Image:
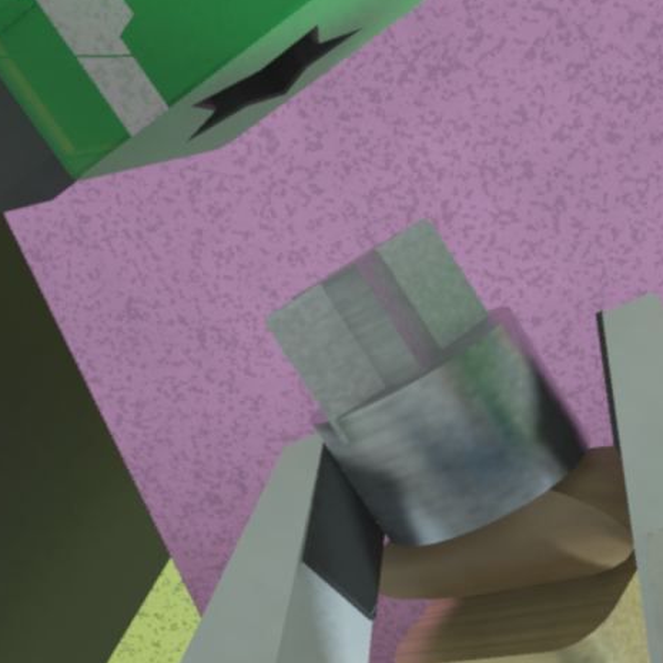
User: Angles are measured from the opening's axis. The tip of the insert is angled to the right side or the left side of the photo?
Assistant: It is angled to the right side.

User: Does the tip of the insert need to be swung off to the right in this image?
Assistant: No.

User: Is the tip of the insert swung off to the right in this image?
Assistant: Yes.

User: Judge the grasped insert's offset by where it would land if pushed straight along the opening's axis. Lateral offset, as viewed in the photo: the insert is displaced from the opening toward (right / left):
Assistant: Left

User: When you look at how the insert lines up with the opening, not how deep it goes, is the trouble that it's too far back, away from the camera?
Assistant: Yes

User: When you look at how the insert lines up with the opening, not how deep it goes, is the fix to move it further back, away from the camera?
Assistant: No

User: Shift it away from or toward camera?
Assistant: Toward
